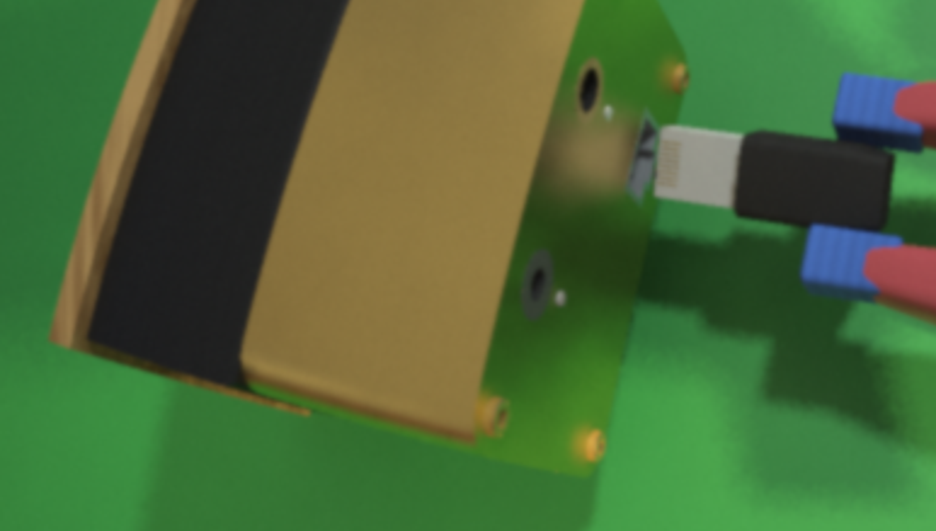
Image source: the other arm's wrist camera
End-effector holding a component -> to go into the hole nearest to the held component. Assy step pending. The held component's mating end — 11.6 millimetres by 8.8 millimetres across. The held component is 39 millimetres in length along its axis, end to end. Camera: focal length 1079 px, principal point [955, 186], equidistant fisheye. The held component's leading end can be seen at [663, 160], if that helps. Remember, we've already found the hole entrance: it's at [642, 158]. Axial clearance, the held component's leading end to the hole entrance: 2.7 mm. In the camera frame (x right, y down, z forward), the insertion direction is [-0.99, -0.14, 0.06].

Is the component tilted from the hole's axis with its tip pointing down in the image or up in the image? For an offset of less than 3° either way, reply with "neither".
neither
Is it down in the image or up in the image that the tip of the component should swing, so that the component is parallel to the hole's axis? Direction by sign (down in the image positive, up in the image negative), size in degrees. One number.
0
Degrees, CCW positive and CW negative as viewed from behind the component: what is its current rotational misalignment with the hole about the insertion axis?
25°
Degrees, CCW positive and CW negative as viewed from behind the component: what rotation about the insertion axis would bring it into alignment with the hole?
-25°
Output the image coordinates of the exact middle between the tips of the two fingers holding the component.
[824, 181]
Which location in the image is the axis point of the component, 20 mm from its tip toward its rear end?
[775, 176]
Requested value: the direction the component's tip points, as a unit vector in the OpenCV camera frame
[-0.99, -0.14, 0.06]
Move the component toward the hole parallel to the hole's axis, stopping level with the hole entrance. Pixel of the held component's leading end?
[648, 158]
